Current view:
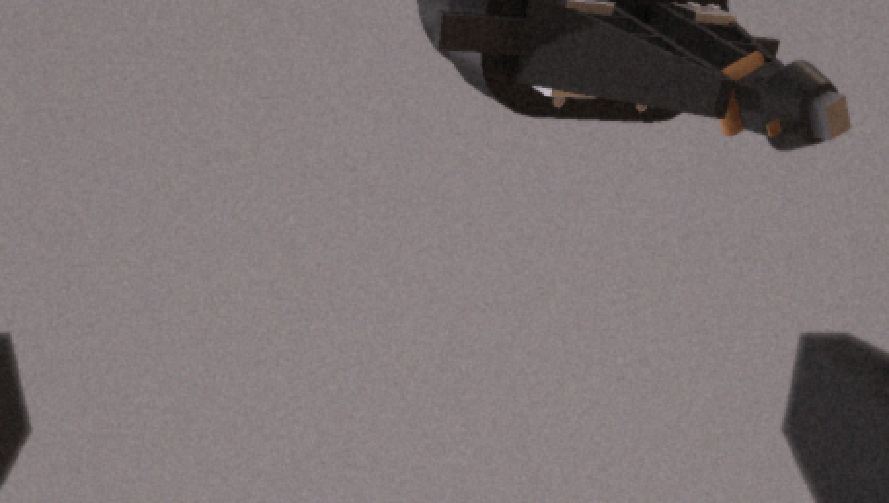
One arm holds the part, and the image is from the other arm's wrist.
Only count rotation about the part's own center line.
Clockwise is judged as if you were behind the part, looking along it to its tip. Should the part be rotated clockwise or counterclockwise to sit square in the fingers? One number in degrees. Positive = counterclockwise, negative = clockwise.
30.8
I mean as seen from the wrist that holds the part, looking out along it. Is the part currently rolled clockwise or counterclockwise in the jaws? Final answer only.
clockwise
